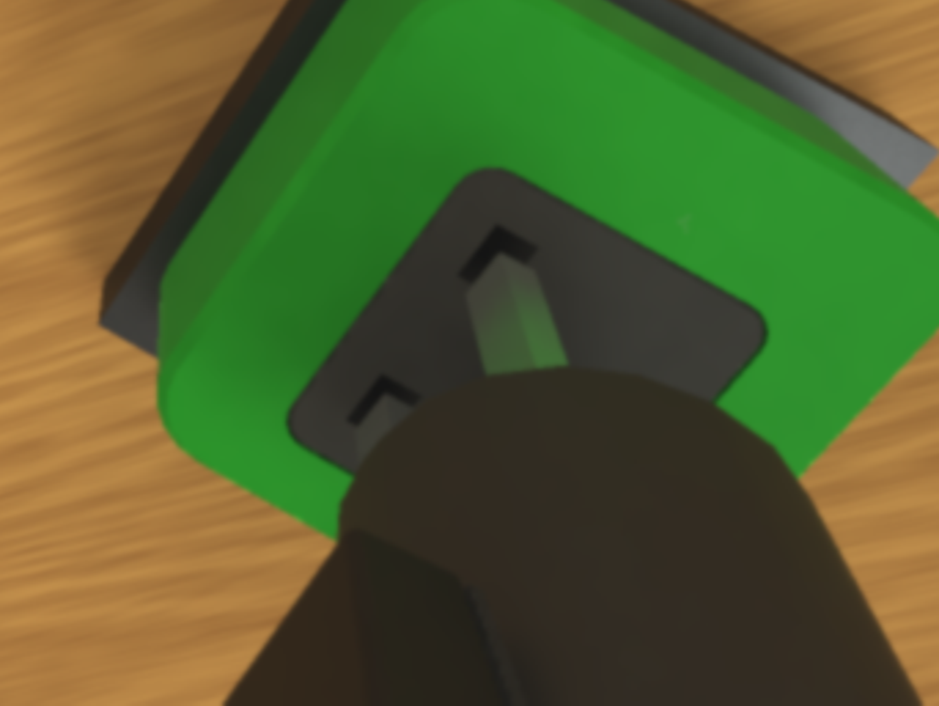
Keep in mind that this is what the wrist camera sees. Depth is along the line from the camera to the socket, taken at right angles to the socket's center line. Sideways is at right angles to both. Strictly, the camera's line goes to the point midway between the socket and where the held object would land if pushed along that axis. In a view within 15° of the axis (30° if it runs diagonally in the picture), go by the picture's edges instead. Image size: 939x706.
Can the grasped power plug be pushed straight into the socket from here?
No. Swing the grasped power plug's rear end 4.6° right and 3.5° toward the camera, pivoting on its tip. Then guide it straight in.

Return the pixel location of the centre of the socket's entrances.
(516, 380)

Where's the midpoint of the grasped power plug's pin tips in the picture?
(520, 393)

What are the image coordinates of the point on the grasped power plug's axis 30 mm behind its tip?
(594, 650)

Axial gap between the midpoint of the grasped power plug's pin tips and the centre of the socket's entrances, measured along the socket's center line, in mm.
1.6 mm

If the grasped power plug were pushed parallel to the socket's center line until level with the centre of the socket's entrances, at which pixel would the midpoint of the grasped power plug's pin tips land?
(516, 383)

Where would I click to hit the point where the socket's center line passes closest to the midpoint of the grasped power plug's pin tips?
(520, 389)
